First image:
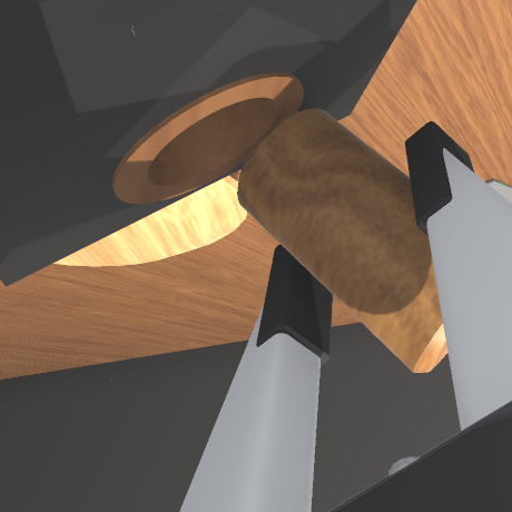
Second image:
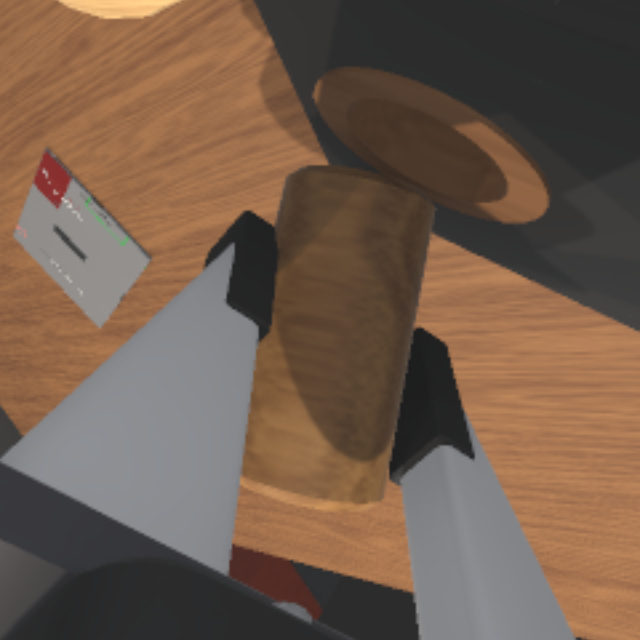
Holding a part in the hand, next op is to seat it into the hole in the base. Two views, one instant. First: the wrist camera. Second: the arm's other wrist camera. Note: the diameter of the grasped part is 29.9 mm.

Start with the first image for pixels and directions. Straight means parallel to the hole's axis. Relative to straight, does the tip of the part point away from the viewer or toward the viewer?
away
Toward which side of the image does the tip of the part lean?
Left
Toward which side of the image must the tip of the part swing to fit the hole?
Right
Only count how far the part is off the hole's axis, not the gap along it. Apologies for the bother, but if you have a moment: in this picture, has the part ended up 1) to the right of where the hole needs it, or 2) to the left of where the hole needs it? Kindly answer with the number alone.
1
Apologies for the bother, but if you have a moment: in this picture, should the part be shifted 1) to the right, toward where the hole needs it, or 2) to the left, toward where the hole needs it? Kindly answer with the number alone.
2
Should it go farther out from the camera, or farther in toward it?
Farther in toward the camera, 17 mm.
